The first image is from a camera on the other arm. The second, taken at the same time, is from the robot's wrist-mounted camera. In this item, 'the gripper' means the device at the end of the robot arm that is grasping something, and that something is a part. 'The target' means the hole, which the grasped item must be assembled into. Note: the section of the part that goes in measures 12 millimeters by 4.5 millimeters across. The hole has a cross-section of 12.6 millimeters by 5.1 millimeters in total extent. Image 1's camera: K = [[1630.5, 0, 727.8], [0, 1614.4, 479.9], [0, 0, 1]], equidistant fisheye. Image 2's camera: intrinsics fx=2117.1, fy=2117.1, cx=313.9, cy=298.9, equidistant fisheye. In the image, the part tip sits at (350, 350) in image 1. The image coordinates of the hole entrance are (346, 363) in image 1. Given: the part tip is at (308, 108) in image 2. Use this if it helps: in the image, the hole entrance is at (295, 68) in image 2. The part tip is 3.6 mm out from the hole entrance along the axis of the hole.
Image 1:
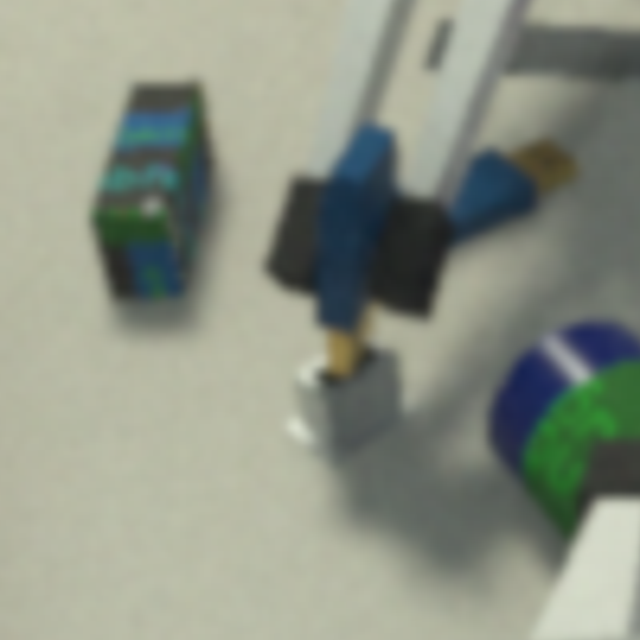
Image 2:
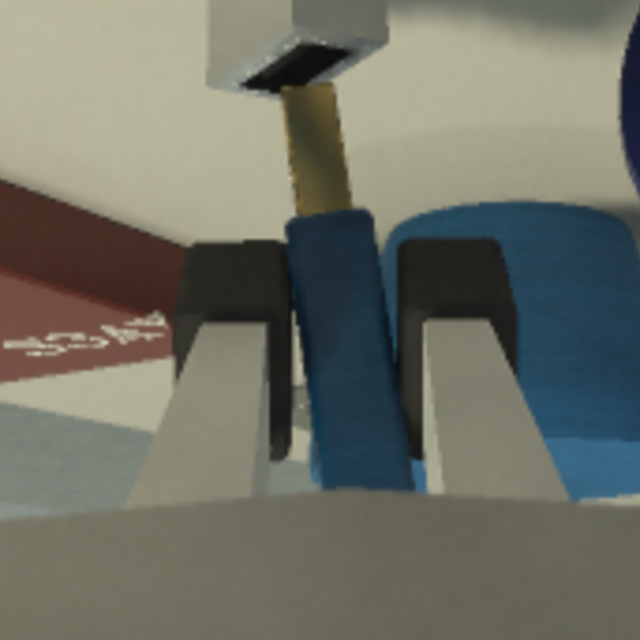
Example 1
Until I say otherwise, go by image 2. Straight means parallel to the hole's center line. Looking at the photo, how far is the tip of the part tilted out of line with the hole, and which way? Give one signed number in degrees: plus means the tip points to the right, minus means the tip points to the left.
-7.8°
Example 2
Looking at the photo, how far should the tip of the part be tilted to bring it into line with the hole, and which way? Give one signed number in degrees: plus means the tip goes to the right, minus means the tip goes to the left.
7.8°
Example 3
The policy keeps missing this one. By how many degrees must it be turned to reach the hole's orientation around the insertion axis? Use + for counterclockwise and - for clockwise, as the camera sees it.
-29.0°
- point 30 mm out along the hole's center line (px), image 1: (328, 230)
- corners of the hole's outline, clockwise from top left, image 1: (308, 374), (365, 339), (383, 353), (326, 389)
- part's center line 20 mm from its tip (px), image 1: (355, 264)
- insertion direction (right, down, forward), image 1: [-0.07, 0.67, 0.74]
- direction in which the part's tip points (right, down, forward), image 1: [-0.20, 0.65, 0.74]
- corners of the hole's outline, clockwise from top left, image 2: (236, 86), (302, 40), (356, 50), (287, 95)
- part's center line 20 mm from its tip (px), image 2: (342, 333)
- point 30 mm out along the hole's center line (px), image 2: (296, 412)
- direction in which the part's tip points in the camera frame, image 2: [-0.14, -0.96, 0.26]
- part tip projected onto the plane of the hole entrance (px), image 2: (308, 69)
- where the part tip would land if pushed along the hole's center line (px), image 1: (352, 365)
